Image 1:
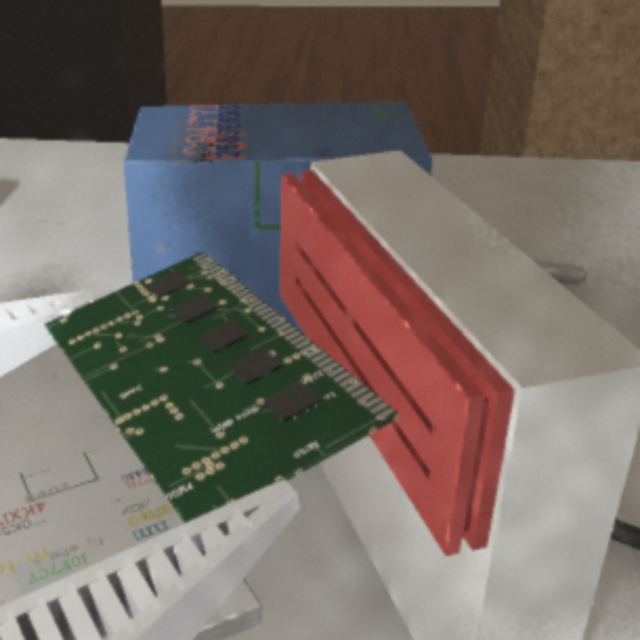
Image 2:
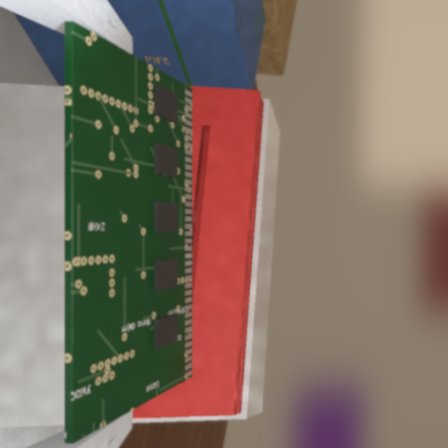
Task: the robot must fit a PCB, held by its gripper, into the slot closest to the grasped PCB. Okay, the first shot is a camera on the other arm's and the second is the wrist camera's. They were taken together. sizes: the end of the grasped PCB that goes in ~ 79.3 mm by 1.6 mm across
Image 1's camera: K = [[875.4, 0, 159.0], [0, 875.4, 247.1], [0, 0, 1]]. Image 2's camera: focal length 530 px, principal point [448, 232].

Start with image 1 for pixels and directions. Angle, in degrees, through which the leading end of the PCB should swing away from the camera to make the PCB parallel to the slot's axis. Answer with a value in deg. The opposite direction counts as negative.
-6

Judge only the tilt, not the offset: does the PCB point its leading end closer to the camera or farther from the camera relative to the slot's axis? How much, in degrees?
farther, 6°
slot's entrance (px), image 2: [194, 246]

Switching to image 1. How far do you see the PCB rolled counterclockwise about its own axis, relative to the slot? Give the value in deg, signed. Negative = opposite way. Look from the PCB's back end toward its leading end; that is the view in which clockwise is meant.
0
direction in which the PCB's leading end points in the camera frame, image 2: [0.00, 0.00, 1.00]

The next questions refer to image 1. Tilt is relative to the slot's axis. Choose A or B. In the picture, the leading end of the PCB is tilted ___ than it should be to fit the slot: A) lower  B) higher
B
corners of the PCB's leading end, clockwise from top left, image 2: [186, 94], [192, 94], [192, 370], [186, 370]
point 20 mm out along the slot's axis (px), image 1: [272, 336]
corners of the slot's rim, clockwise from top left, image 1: [297, 242], [433, 424], [432, 435], [297, 250]
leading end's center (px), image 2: [189, 232]
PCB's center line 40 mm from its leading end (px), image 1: [133, 397]
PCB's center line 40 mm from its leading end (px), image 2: [92, 232]
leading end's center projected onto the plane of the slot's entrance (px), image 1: [354, 310]
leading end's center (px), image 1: [286, 321]
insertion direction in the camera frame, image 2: [-0.16, 0.25, 0.95]
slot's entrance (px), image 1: [354, 323]
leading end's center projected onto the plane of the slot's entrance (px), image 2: [206, 246]

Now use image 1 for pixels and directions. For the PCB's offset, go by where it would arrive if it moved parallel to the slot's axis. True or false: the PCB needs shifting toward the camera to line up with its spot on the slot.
False

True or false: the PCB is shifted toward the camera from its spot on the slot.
True
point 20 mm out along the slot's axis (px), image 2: [172, 229]
